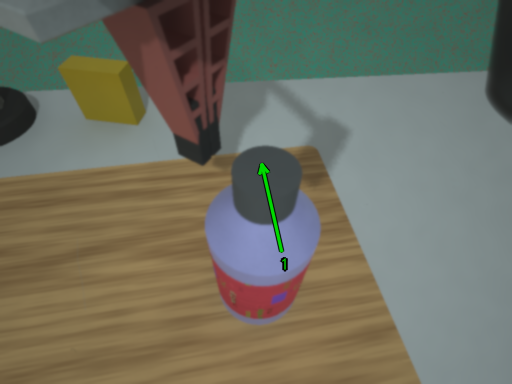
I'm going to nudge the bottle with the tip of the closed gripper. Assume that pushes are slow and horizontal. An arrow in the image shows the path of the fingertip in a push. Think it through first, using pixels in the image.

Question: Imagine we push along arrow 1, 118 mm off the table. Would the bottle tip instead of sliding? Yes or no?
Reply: Center of mass: [260, 251]
Path: [281, 250] to [262, 164]
The push is 118 mm up, and the edge of the base is 28 mm past the center of mass.
Tipping takes table friction over about 0.2, and most tables have more.
Answer: Yes
